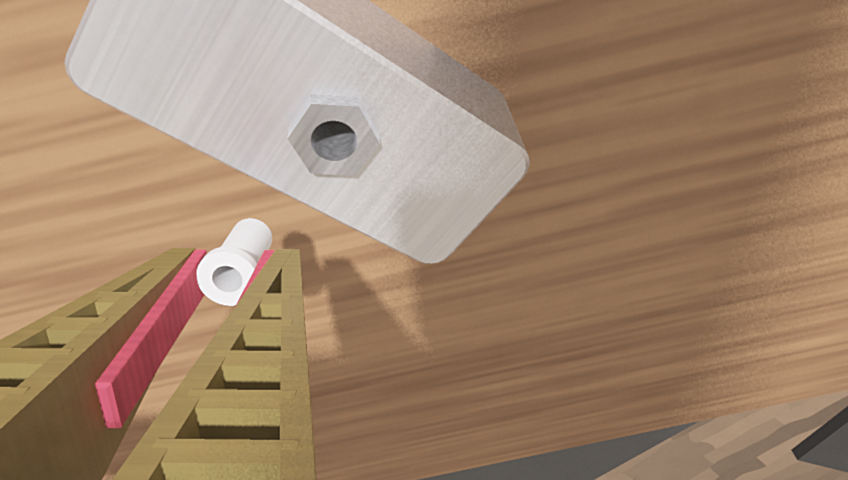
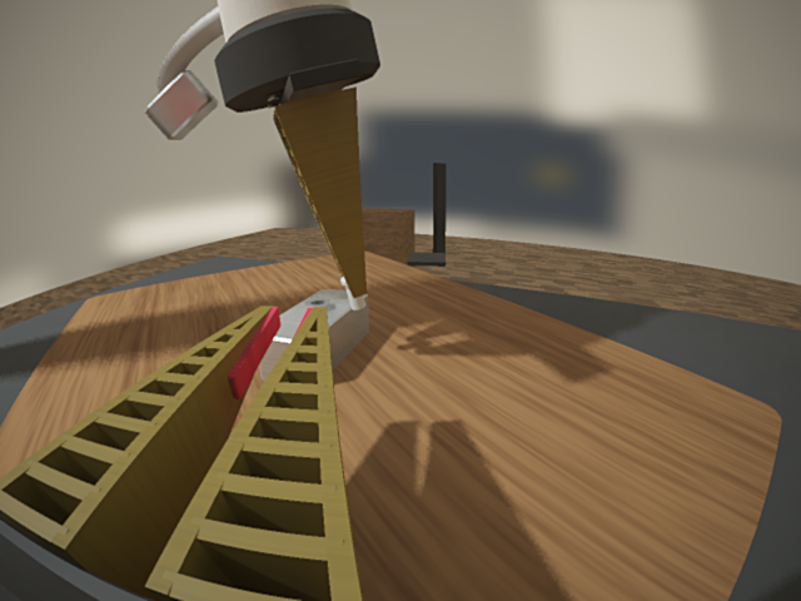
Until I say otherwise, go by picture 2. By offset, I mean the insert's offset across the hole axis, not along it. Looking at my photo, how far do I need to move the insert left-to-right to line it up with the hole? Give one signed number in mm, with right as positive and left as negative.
-22.3 mm
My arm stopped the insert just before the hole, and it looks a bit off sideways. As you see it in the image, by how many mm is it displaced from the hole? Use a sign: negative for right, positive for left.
-22.3 mm
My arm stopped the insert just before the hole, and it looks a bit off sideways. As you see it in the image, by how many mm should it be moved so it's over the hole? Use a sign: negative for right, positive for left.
+22.3 mm
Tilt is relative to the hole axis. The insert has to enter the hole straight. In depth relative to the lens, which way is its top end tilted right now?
Toward the lens
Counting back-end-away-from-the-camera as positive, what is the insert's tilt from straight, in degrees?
-8 degrees
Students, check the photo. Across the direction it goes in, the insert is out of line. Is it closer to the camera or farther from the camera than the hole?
Closer
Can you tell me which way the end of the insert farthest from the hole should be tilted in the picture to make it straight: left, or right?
Right
